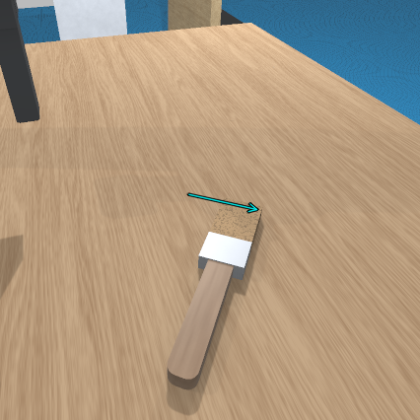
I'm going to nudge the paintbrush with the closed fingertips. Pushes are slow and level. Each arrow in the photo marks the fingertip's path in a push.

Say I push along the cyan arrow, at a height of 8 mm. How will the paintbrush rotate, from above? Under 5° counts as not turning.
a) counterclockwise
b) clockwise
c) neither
b
